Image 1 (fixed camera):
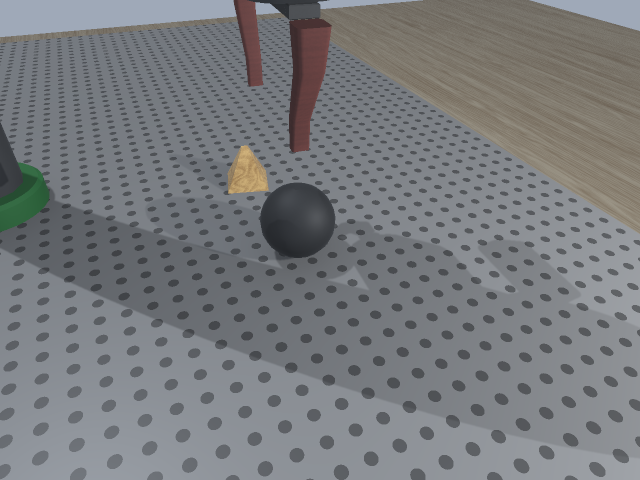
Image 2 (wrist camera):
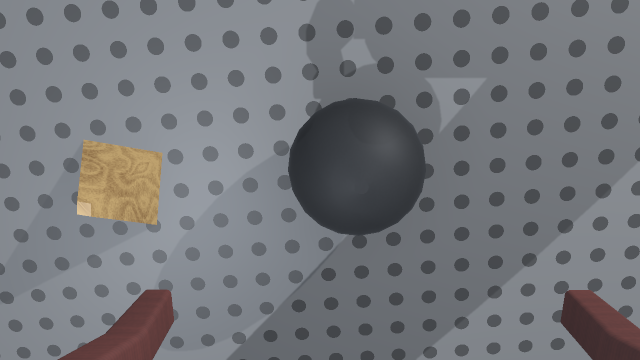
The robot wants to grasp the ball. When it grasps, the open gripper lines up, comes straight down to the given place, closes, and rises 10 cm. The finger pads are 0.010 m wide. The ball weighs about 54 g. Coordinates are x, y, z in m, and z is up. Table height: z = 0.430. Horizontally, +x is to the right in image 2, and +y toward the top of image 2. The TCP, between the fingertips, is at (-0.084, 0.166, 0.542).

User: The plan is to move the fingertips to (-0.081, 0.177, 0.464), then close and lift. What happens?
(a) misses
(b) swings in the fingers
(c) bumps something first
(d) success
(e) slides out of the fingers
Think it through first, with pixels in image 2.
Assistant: Open fingertips: (238, 176) and (477, 176)
Their height above the table: 0.034 m
Way in: clear.
The fingers overlap it by 0.021 m from their tips.
Width at the pads: 0.053 m
Once gripped, the pads press on it about 10° from head-on.
Weight: about 54 g
Center of mass: (356, 167), 0.002 m horizontally from the middle of where it's gripped
The pads can hold that.
Answer: d

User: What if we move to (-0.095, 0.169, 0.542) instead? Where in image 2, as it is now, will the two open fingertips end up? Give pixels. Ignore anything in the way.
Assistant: (125, 295) and (517, 295)

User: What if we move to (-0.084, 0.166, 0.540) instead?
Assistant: (175, 302) and (558, 303)
